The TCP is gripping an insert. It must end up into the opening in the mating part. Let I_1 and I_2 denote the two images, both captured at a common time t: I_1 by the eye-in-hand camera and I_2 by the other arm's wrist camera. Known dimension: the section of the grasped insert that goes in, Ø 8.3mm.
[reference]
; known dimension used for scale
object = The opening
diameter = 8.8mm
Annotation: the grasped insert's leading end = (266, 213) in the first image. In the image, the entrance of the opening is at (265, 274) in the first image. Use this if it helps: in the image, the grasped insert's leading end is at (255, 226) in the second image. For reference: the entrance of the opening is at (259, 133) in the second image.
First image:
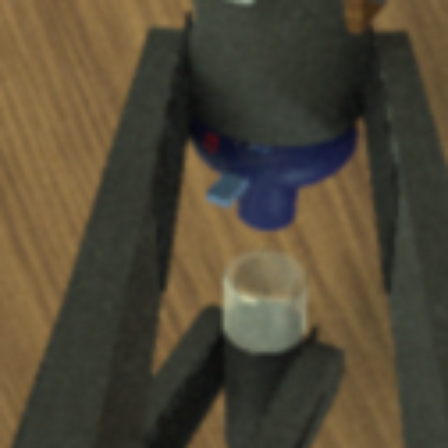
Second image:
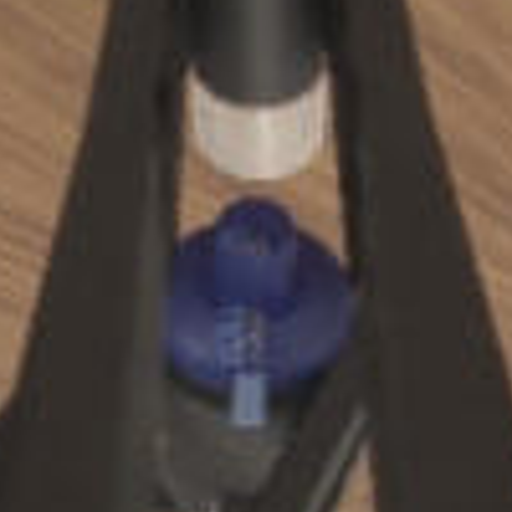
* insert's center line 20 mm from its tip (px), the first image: (276, 91)
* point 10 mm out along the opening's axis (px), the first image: (267, 221)
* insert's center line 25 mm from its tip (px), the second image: (249, 353)
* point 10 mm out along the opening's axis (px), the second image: (259, 197)
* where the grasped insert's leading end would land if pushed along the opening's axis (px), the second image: (253, 146)
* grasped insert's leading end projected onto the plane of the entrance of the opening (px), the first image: (263, 282)
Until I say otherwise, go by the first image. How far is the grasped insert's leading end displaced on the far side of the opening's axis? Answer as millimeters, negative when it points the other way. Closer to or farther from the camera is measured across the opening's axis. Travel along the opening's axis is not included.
-1.7
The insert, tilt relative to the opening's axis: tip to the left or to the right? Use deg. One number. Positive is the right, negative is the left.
-2
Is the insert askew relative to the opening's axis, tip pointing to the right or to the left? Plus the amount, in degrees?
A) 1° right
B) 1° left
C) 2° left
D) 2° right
C
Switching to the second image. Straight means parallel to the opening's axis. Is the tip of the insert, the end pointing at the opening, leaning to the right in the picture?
Yes
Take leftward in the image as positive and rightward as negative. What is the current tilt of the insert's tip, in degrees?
-2°
